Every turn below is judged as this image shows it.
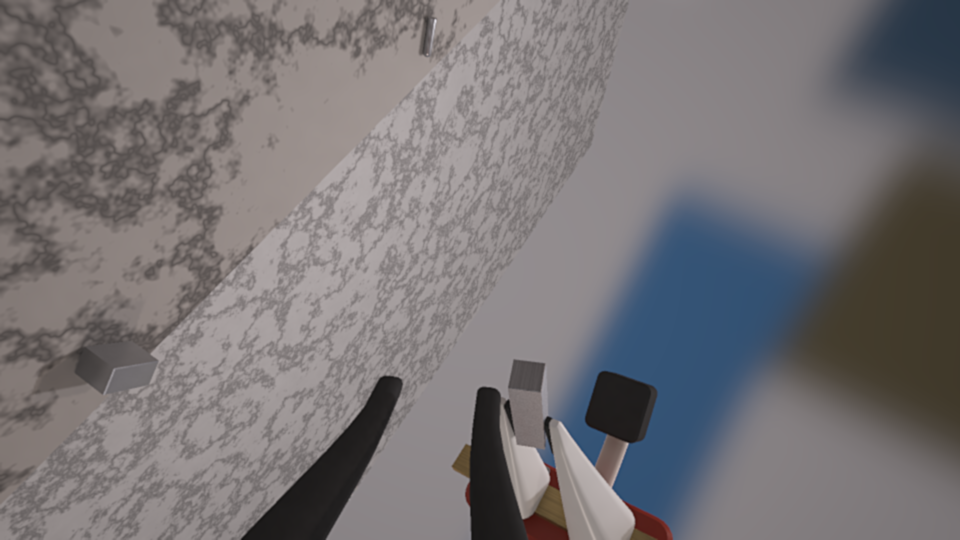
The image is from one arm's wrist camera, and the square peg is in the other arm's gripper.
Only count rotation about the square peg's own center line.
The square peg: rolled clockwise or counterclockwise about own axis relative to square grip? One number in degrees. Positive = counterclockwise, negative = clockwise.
19.4

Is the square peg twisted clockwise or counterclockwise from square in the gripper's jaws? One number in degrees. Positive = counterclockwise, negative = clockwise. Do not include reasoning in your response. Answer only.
19.4
